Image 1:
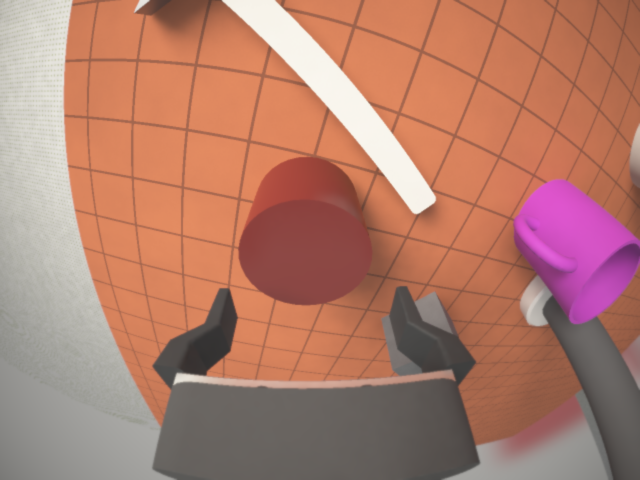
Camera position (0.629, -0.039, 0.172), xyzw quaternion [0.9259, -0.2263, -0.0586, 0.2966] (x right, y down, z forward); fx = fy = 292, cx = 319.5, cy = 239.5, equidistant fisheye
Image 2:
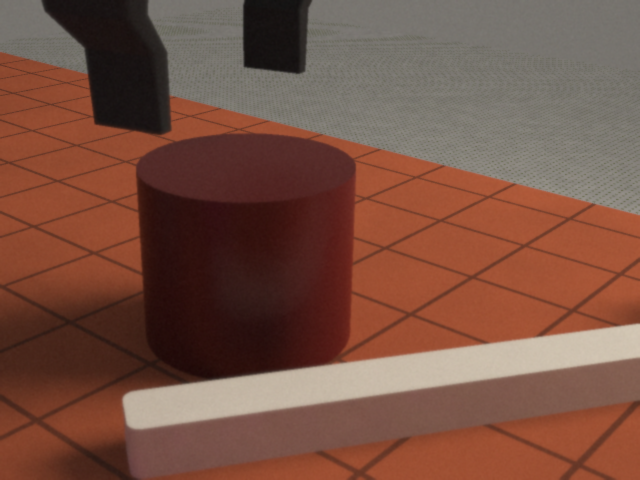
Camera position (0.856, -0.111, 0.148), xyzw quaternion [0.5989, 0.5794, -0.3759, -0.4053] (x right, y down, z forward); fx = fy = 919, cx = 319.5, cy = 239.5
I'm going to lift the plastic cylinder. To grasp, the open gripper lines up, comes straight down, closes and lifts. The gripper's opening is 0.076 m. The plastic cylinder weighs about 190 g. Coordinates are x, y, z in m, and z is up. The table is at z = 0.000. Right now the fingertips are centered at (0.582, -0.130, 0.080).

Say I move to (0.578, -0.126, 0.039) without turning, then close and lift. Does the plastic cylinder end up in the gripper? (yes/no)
yes

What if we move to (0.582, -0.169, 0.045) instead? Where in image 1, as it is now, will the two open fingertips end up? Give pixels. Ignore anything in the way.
(282, 300) and (398, 297)

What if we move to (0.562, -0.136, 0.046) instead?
(225, 278) and (352, 278)
